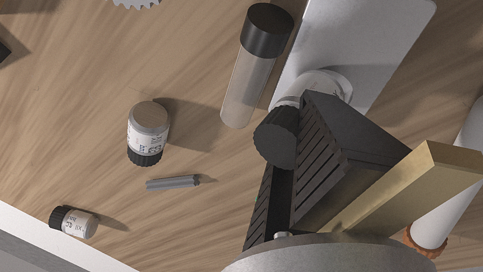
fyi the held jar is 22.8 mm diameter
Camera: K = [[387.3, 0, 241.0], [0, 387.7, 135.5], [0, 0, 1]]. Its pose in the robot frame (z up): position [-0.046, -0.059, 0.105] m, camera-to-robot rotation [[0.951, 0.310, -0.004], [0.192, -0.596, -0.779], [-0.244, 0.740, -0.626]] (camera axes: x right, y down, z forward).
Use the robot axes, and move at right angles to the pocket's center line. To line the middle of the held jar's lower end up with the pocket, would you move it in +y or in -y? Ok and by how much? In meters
0.0039 m -y
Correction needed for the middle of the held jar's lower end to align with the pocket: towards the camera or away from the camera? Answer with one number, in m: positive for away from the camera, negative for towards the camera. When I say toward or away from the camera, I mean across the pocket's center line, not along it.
0.0042
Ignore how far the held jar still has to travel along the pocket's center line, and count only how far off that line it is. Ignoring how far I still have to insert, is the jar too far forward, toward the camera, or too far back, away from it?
It's too far forward.
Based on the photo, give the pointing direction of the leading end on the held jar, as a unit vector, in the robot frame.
[0.31, -0.02, -0.95]
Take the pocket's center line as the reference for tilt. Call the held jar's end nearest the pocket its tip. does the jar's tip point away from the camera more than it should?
yes
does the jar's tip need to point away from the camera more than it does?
no
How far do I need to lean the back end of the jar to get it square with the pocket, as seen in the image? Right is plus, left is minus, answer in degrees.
17°
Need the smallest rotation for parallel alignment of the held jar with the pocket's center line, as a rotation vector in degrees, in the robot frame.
[1, 18, 0]
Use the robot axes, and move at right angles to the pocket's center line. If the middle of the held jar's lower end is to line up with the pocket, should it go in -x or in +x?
+x
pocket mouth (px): (322, 92)
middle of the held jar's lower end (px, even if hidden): (320, 91)
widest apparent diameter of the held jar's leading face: 44 px
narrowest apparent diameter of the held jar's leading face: 34 px
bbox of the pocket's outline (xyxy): [293, 69, 353, 113]
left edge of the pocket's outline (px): (293, 88)
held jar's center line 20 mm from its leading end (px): (300, 118)
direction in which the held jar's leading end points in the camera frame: [0.53, -0.60, 0.61]
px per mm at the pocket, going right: 2.3
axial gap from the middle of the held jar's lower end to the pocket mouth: 0.0040 m
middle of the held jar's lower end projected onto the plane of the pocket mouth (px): (321, 85)
